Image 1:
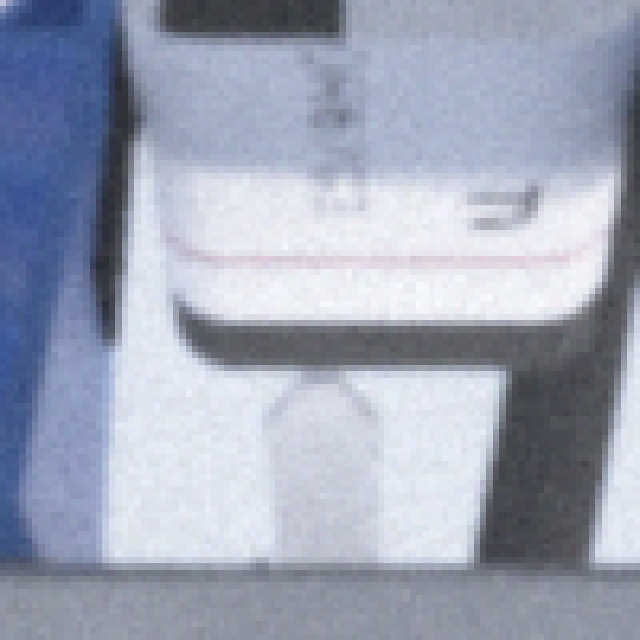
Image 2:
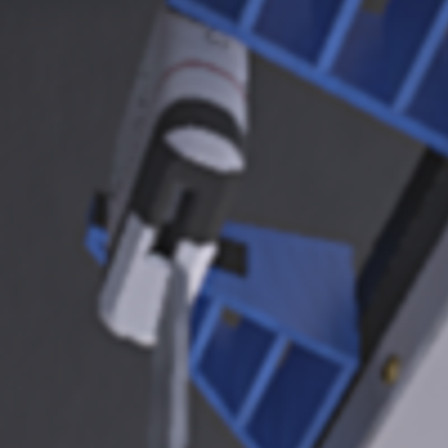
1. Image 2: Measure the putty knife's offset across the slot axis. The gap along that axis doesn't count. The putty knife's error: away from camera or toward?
Toward the camera.

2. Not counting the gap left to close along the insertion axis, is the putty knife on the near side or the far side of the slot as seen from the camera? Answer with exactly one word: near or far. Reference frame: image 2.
near
